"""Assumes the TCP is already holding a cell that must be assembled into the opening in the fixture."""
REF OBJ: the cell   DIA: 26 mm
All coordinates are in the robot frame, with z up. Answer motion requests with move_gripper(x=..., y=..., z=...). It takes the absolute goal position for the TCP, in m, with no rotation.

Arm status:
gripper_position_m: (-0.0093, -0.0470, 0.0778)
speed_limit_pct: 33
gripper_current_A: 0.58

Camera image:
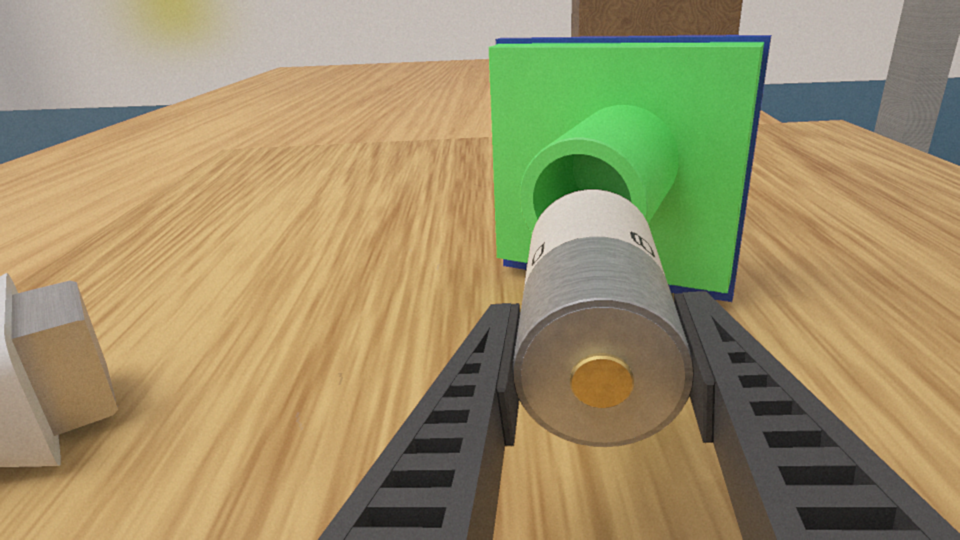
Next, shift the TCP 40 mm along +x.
move_gripper(x=0.0307, y=-0.0470, z=0.0778)
